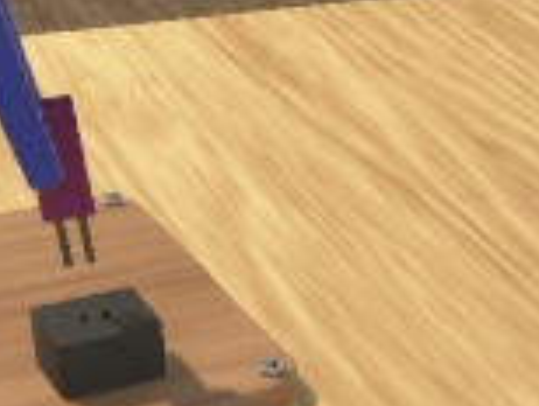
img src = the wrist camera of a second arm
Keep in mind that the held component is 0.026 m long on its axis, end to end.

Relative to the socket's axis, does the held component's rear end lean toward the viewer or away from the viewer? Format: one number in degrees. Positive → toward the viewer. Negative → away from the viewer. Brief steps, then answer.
If it were straight, the held component would be seen about 64° from end-on
It's seen about 61° from end-on
Its rear end leans 64 - 61 = 3° toward the viewer, so its leading end points away from the viewer
Final answer: +3

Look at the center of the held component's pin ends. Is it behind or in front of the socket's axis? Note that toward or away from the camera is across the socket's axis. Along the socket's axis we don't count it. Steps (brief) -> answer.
Leading end at (80, 263), socket at (95, 315)
Gap along the axis ≈ 7.3 mm
Pushed straight in, it lands at (84, 304)
Its miss has a component of 11.8 px away from the viewer
Scale that way ≈ 3.02 px/mm
Offset = 11.8 / 3.02 = 3.9 mm
Final answer: behind
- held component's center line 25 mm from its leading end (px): (46, 112)
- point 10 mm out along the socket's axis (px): (89, 258)
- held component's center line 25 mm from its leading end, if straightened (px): (63, 107)
